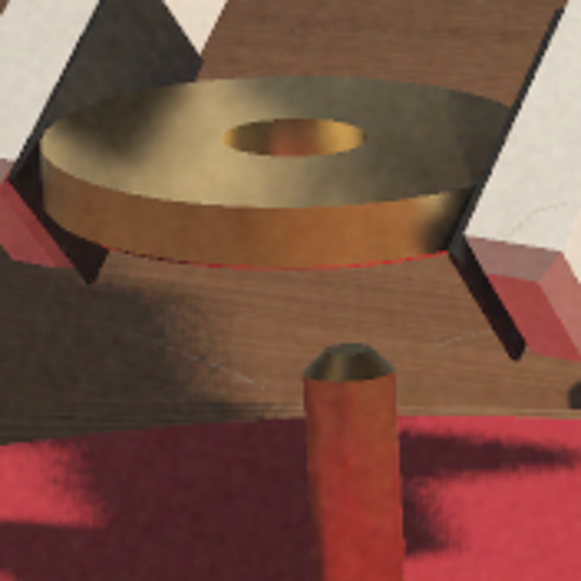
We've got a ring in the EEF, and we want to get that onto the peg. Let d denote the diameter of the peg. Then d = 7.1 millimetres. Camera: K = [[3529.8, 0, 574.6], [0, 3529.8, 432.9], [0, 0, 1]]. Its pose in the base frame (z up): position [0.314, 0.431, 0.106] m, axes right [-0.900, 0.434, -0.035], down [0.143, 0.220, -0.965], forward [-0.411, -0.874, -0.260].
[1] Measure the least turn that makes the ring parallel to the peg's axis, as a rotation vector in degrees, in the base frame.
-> [5, 0, 0]
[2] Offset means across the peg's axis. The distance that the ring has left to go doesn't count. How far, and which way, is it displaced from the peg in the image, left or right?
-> 3.4 mm left
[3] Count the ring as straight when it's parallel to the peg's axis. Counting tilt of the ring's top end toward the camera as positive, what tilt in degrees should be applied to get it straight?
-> -5°
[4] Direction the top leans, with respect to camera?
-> Toward the camera.
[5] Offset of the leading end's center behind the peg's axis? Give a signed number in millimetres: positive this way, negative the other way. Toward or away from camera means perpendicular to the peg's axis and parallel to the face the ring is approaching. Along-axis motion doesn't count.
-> -3.3
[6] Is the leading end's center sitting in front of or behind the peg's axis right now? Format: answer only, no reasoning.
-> In front
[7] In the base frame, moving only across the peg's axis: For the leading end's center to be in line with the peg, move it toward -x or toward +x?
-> -x
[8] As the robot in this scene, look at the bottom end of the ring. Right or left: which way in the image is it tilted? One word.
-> left
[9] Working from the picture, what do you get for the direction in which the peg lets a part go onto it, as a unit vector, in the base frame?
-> [0.00, 0.00, -1.00]
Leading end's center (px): (294, 197)
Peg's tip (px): (347, 349)
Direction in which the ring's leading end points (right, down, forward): [-0.01, 0.94, 0.34]
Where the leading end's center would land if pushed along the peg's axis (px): (304, 361)
